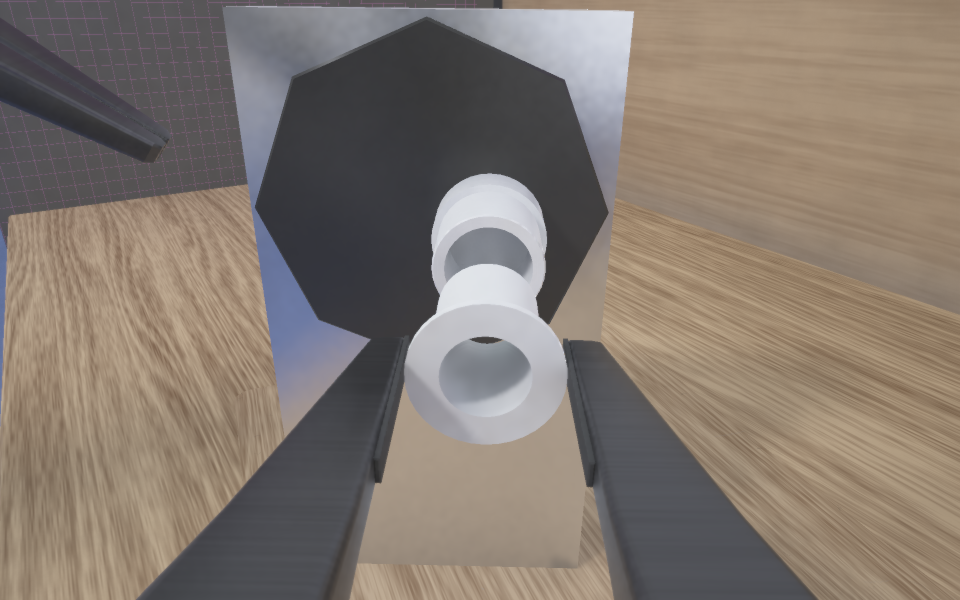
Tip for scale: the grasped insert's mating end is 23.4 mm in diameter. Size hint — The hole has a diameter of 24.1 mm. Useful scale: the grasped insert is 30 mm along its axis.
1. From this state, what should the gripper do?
It's lined up and straight, so push it straight in.
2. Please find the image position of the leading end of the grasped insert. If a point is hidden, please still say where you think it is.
(487, 310)
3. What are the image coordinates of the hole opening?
(488, 269)
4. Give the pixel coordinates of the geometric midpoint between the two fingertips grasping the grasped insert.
(486, 346)
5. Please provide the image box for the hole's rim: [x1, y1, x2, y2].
[444, 227, 532, 309]
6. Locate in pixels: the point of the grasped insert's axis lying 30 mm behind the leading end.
(485, 377)
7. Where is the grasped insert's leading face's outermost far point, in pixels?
(486, 353)
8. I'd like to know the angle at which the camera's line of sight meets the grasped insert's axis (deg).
26°
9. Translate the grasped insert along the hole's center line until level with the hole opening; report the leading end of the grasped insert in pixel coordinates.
(488, 269)
